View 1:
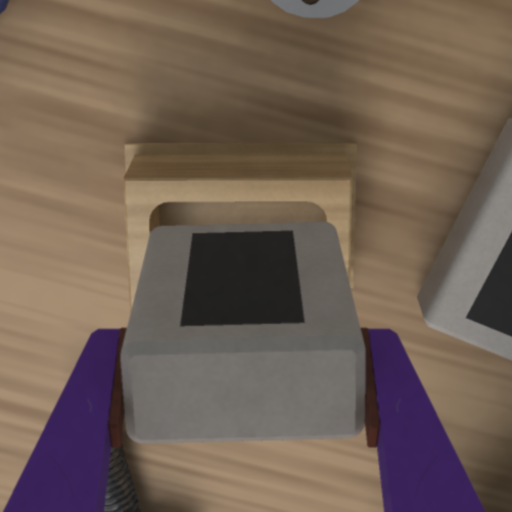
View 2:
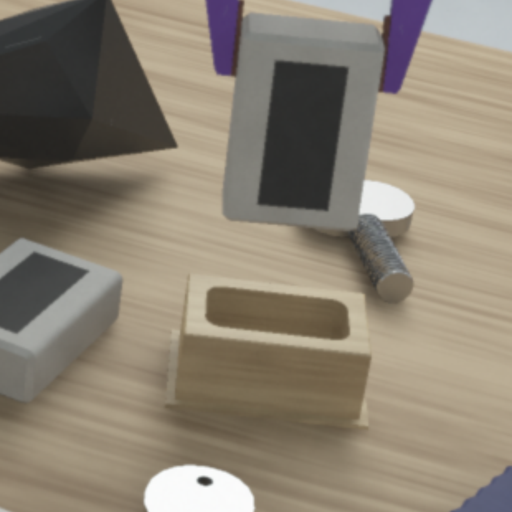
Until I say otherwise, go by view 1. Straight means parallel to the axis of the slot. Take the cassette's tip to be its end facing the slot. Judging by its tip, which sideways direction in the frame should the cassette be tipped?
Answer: Right

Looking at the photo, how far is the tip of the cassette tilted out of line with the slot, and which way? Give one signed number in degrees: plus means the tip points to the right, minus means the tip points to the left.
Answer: -2°

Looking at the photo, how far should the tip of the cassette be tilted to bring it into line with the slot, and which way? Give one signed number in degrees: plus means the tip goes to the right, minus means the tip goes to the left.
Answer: 2°

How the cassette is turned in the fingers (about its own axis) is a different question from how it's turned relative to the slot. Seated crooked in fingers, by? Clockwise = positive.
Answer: -2°

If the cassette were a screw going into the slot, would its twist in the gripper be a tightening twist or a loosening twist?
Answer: It would be a loosening twist of 2 degrees.

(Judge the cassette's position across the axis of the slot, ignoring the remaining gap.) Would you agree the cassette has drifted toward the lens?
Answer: Yes

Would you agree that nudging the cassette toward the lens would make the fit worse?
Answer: Yes

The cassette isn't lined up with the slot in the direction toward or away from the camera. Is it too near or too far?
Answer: Too near

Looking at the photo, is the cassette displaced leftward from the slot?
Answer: No
